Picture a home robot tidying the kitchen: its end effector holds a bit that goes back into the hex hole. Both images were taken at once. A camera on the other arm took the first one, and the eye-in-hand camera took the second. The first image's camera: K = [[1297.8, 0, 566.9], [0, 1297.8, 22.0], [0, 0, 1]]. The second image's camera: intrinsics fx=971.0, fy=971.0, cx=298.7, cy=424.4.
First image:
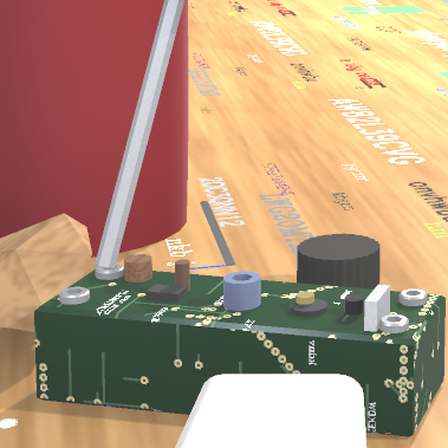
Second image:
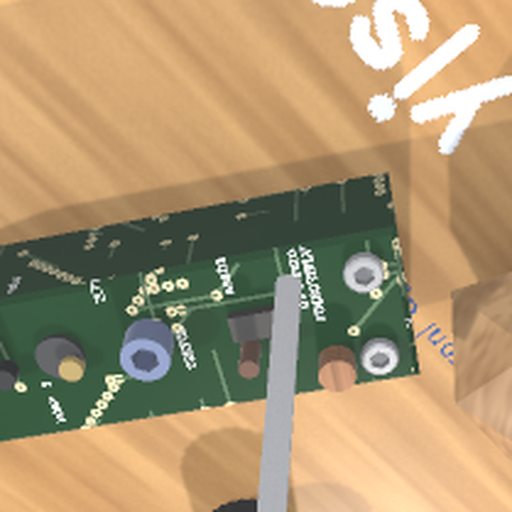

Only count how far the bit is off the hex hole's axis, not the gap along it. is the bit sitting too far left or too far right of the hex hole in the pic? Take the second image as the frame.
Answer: too far right
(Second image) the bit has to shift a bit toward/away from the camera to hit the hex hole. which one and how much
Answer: away, 18.7 mm
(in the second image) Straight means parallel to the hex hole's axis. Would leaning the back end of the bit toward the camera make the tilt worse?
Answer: No
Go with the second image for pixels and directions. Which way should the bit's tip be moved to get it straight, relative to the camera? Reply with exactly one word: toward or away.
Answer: away
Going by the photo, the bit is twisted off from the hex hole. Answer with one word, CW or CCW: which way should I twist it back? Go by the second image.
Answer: CCW
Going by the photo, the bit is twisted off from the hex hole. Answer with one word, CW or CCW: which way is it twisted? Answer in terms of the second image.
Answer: CW
